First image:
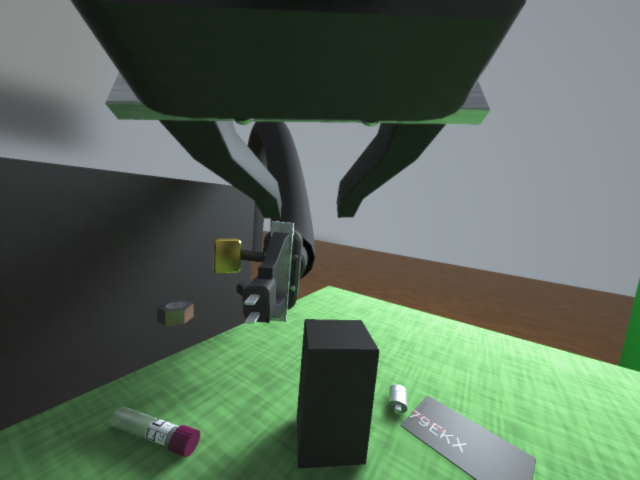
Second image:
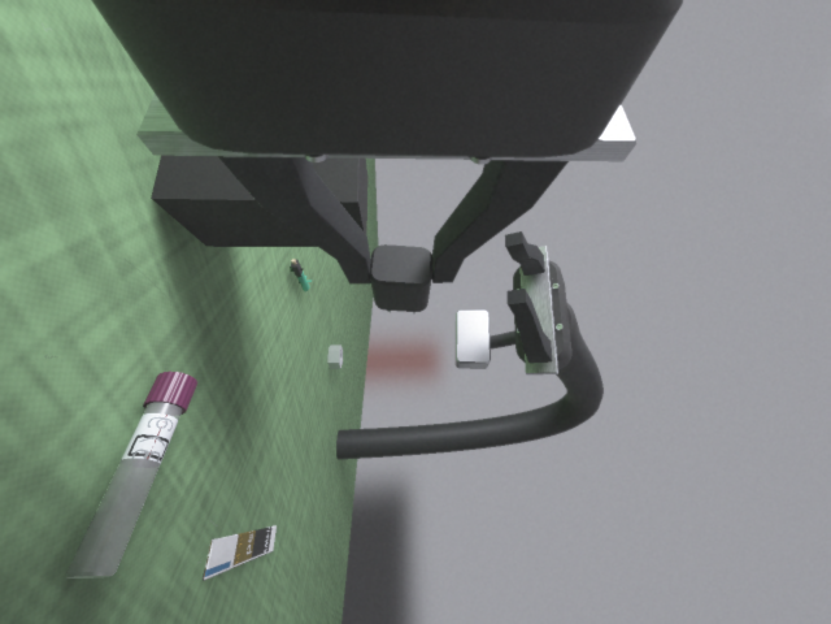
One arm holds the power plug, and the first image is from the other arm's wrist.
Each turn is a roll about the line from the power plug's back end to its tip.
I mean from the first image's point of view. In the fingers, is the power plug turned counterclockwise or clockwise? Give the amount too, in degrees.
5° counterclockwise
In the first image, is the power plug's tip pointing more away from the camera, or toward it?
Toward
